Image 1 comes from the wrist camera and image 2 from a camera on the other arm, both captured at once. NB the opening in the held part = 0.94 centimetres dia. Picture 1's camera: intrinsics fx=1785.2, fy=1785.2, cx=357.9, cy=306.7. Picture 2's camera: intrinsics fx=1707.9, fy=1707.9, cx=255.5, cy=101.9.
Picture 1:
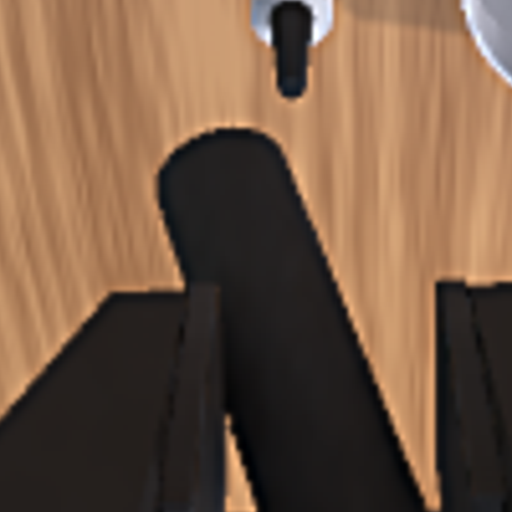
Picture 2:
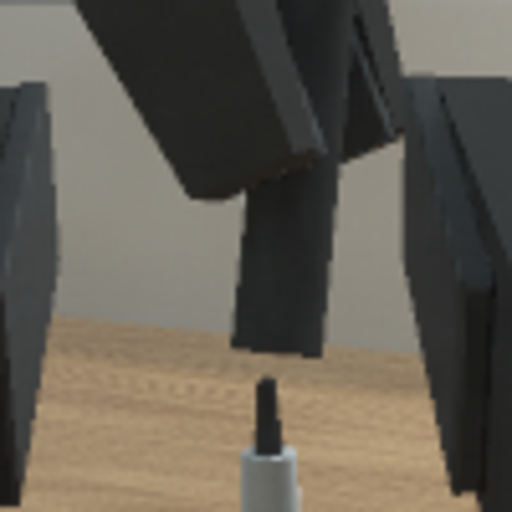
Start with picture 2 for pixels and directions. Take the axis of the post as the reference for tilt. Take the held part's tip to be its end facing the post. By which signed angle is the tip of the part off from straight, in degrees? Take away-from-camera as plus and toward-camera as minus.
-13°
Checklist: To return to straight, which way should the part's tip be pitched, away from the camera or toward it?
The tip should be pitched 13° away from the camera.
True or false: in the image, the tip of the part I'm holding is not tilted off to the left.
False
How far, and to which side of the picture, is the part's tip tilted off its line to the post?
7° to the left
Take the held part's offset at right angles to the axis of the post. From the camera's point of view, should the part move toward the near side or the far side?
Toward the far side.
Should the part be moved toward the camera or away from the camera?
away from the camera
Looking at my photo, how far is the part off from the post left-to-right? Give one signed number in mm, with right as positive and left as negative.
+1.4 mm
